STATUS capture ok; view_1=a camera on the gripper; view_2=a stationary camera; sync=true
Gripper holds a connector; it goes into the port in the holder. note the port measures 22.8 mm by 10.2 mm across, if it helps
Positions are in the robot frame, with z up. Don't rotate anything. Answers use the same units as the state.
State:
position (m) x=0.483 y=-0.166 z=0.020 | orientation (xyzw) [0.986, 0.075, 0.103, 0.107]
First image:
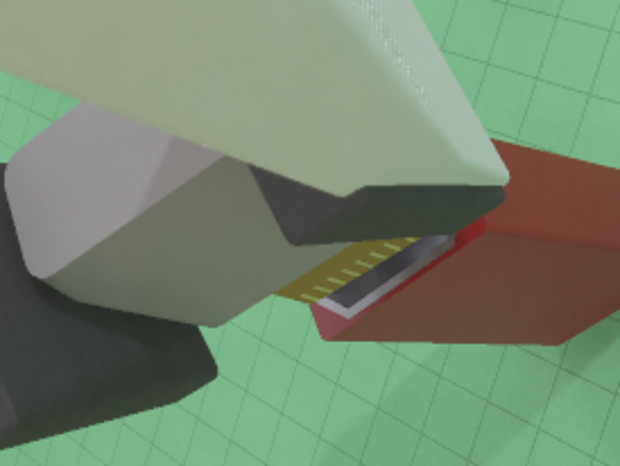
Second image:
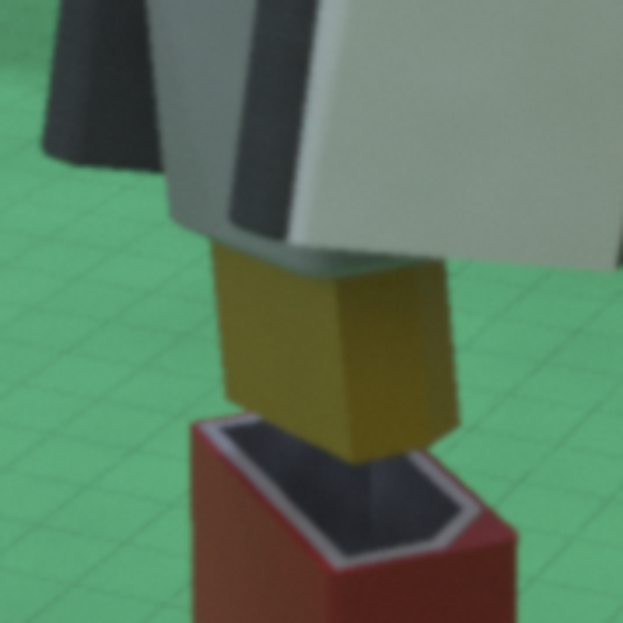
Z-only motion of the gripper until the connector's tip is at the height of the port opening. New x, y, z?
x=0.483 y=-0.166 z=0.016
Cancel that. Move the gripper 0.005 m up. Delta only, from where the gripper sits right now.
x=0.000 y=0.000 z=0.005
